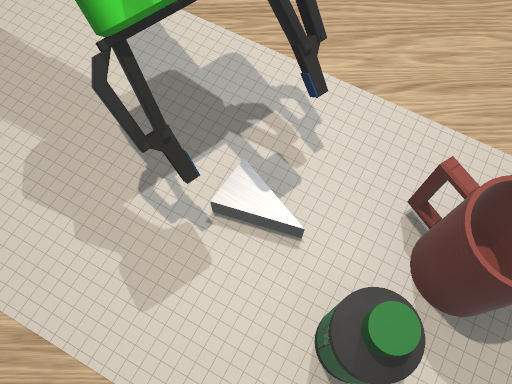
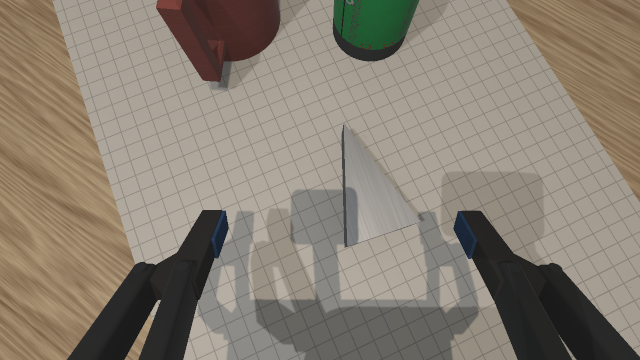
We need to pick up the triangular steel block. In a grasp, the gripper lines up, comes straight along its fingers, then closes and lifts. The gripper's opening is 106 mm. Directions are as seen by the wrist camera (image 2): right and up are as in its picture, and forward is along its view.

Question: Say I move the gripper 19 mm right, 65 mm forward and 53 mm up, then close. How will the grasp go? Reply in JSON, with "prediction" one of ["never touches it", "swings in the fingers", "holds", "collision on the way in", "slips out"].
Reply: {"prediction": "swings in the fingers"}
